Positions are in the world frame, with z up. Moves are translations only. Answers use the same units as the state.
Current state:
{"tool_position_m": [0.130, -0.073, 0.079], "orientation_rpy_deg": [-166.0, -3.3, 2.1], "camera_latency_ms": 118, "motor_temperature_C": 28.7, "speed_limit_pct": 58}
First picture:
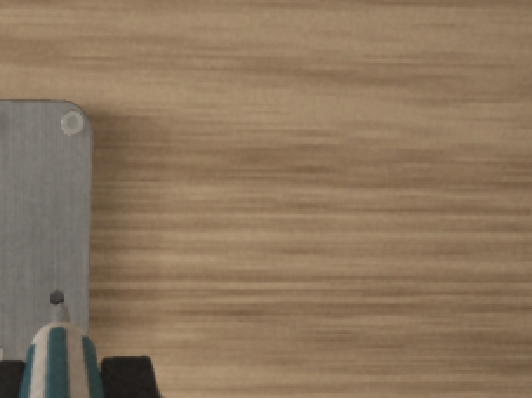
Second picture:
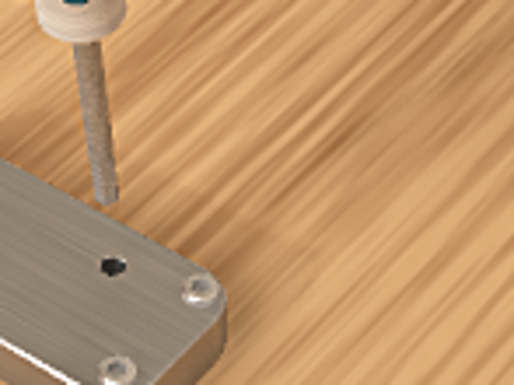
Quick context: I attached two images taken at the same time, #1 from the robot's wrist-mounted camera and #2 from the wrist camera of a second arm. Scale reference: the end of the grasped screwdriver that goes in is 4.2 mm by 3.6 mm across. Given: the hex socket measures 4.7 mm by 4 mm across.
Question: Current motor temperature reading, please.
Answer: 28.7 C
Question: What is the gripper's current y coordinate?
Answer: -0.073
